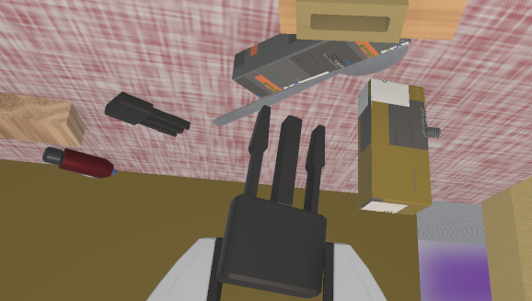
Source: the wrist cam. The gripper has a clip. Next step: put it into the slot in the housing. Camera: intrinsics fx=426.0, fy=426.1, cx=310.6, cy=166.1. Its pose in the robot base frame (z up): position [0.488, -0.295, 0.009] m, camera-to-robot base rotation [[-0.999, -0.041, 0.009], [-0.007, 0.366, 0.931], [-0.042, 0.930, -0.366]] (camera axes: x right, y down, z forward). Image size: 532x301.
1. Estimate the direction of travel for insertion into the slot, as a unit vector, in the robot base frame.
[0.00, 0.11, -0.99]
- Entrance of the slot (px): [349, 23]
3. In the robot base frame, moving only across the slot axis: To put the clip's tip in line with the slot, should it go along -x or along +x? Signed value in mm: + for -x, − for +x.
+16
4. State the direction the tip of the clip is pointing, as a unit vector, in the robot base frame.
[-0.05, 0.11, -0.99]
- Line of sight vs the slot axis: 44°
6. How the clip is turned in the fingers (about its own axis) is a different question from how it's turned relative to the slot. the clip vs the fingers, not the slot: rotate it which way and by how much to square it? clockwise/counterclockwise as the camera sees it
counterclockwise, 26°
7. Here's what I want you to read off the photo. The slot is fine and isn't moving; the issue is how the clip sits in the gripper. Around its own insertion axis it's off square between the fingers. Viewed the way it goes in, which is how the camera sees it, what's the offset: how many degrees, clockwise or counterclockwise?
26 degrees clockwise
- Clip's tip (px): [292, 120]
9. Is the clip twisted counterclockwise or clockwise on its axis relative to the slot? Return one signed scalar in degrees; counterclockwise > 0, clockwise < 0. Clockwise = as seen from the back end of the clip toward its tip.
-26
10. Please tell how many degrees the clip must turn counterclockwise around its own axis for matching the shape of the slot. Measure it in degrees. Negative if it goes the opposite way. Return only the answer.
+26
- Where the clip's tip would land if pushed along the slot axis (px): [296, 61]
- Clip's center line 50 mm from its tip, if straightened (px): [280, 281]
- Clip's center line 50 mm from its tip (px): [270, 281]
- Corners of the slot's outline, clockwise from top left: [310, 13], [390, 16], [387, 32], [310, 29]
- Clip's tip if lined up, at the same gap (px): [349, 86]
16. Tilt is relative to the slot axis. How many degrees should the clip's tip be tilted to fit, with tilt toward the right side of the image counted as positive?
-3°
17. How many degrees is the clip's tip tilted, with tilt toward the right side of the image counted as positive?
3°
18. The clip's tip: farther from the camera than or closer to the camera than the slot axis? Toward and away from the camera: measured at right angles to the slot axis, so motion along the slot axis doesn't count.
Farther
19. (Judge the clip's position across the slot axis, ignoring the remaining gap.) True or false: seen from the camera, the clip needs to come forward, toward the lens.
True
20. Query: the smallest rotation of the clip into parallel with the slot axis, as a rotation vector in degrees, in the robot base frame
[0, -3, 0]
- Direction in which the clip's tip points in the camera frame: [0.09, -0.88, 0.46]
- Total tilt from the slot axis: 3°
